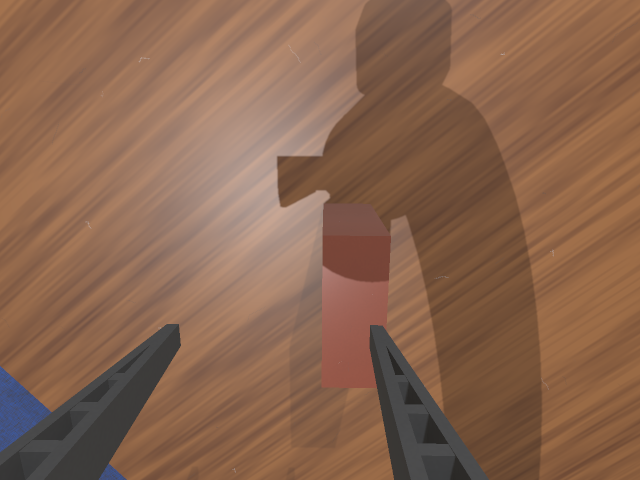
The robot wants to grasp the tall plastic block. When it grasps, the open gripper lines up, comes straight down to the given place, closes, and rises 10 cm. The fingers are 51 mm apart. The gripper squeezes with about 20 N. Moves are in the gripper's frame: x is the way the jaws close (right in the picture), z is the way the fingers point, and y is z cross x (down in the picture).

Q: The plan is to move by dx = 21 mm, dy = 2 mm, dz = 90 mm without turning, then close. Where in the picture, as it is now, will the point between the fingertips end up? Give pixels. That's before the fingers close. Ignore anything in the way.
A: [341, 249]

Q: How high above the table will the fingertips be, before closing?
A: 37 mm

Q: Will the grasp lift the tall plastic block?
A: Yes

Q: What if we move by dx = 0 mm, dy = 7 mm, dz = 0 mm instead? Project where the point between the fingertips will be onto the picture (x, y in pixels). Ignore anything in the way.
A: [275, 359]

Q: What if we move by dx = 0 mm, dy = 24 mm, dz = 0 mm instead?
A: [277, 413]

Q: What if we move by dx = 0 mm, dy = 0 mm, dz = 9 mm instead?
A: [278, 321]

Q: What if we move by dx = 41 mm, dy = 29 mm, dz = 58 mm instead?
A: [389, 332]

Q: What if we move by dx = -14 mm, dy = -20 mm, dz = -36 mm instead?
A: [161, 329]

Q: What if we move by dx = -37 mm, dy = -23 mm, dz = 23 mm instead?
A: [162, 230]

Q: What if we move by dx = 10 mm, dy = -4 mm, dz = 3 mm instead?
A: [312, 317]

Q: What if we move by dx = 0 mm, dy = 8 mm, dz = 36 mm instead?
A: [287, 306]
